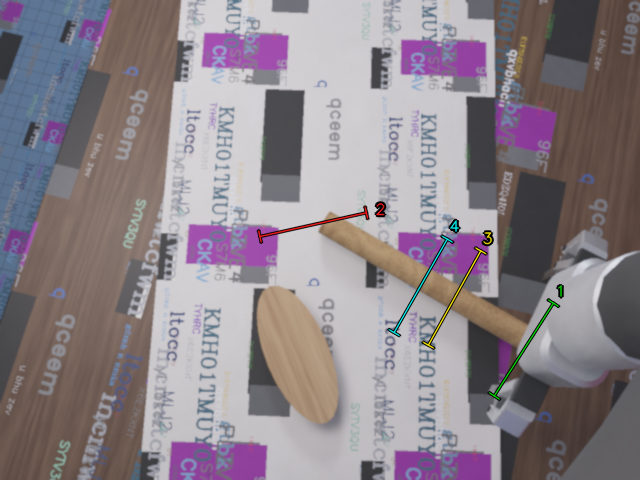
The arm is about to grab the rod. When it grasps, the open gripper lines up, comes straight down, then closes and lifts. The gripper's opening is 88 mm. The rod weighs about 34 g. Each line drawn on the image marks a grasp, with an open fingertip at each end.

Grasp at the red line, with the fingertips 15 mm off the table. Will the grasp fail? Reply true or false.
true
